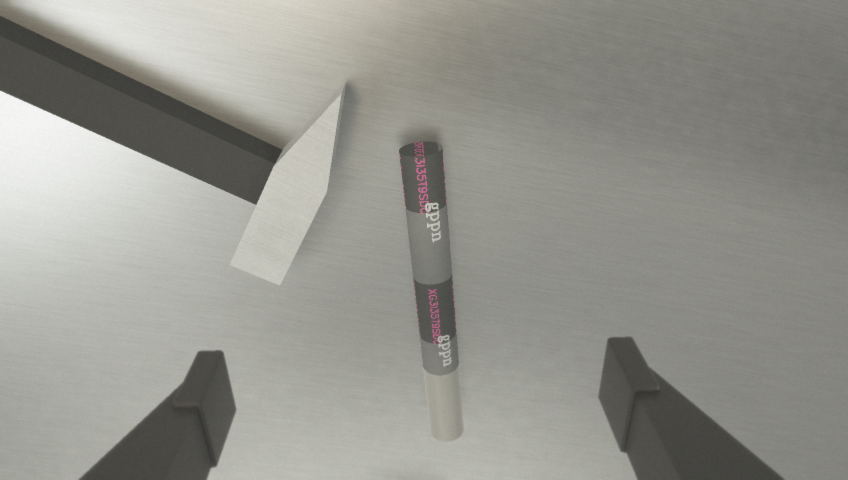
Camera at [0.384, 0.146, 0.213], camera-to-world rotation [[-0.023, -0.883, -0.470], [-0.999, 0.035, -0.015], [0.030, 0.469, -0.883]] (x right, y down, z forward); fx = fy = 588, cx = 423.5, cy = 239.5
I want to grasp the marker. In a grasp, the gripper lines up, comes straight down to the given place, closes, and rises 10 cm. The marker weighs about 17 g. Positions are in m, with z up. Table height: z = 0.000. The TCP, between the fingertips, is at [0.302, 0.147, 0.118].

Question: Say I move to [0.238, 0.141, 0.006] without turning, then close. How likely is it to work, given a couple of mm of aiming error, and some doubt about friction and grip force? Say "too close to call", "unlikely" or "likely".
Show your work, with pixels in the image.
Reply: Open fingertips: [340, 317] and [520, 311]
Their height above the table: 0.006 m
Way in: clear.
The fingers overlap it by 0.010 m from their tips.
Width at the pads: 0.015 m
Once gripped, the pads press on it head-on.
Weight: about 17 g
Center of mass: [435, 308], 0.005 m horizontally from the middle of where it's gripped
The pads can hold that.
Answer: likely
